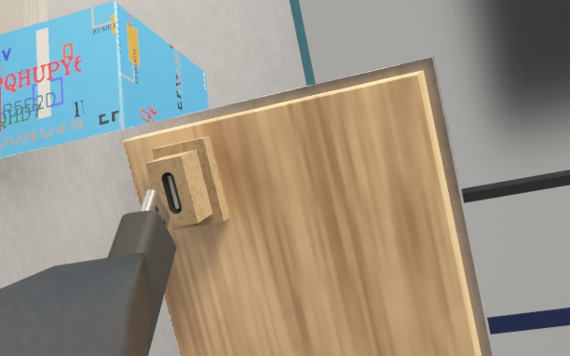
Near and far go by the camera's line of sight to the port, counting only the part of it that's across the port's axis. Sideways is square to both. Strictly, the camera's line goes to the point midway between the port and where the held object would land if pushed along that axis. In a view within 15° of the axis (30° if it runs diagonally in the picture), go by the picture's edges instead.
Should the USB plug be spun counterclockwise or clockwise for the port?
Counterclockwise
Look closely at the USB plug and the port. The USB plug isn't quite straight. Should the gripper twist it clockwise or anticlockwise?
anticlockwise
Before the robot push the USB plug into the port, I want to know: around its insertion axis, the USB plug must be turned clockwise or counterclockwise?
Counterclockwise
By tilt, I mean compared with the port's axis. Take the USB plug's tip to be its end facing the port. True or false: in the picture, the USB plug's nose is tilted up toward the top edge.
True
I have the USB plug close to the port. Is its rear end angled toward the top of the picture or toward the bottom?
Bottom
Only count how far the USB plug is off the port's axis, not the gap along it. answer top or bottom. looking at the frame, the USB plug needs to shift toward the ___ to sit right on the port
top
